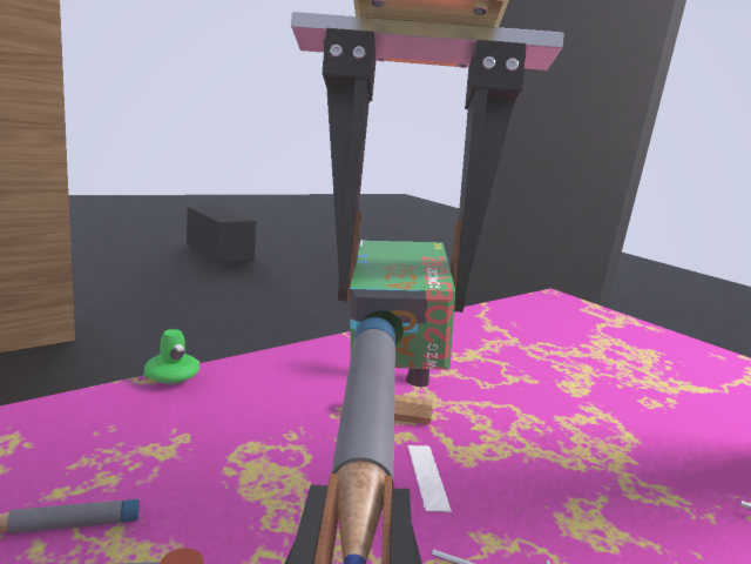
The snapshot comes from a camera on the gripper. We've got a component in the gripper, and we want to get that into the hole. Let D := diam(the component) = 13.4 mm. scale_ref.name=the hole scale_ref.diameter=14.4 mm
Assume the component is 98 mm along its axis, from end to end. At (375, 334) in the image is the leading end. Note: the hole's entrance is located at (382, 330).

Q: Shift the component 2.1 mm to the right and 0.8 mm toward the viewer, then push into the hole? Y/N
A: Yes. It's already straight, so go ahead.
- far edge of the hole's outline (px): (380, 349)
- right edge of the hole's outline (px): (403, 332)
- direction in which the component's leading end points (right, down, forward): [0.04, -0.35, 0.94]
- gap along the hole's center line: 2.0 mm
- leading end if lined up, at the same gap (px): (381, 333)
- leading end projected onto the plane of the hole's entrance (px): (375, 332)
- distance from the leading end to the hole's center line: 2.3 mm
